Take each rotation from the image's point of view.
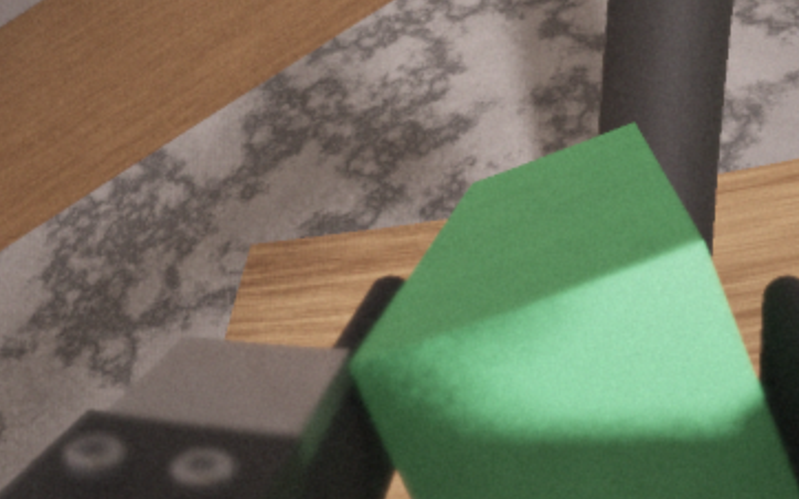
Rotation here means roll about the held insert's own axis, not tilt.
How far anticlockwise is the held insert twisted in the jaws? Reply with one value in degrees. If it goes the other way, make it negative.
21

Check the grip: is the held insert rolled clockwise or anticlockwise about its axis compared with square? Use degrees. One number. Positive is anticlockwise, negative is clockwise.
21
